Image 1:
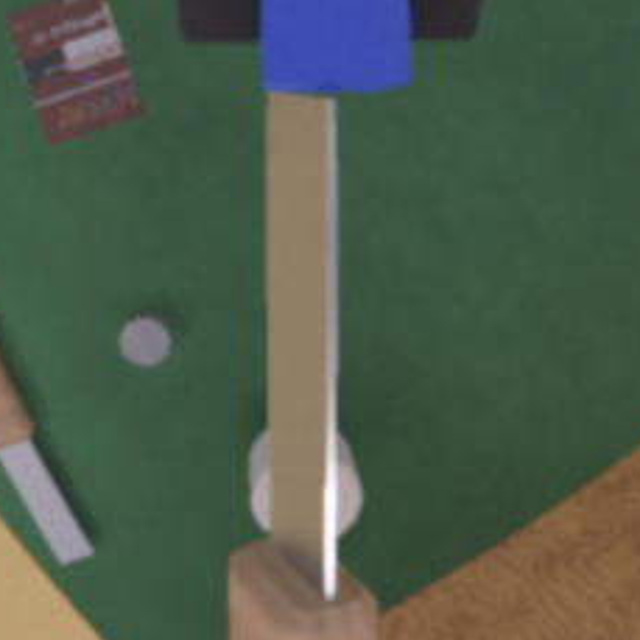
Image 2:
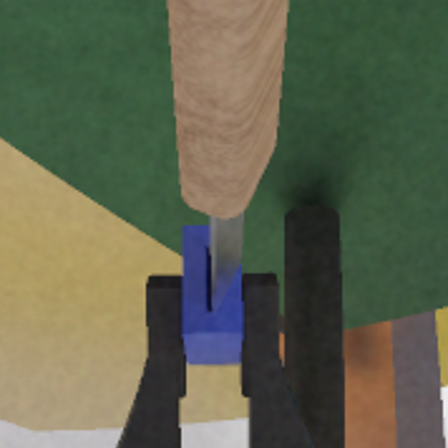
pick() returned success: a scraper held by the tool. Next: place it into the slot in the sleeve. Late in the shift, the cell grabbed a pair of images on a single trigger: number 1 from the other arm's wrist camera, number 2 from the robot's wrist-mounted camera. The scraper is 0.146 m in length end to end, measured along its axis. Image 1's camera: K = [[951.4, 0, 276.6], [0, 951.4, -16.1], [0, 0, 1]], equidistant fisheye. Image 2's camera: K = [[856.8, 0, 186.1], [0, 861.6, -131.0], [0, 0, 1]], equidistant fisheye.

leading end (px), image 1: [298, 94]
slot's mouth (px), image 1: [329, 88]
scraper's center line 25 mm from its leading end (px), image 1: [299, 304]
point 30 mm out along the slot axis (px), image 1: [331, 335]
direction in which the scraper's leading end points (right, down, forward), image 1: [-0.01, -1.00, 0.05]
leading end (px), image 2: [226, 289]
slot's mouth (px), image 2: [212, 278]
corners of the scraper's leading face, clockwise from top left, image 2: [238, 263], [240, 264], [214, 315], [212, 315]
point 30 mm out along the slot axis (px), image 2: [211, 238]
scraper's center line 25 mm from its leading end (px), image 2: [227, 249]
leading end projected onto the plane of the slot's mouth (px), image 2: [226, 290]
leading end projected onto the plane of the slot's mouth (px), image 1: [298, 87]

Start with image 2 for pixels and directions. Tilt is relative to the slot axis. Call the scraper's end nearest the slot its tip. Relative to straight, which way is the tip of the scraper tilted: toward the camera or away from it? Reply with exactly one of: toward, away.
toward

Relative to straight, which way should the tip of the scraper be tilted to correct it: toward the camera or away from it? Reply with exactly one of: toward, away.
away

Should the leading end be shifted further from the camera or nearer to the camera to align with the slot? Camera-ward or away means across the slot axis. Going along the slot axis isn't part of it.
further

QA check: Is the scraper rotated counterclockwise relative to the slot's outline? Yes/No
No

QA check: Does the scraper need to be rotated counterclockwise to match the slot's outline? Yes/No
Yes

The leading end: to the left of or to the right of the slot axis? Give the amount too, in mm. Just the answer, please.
4 mm right
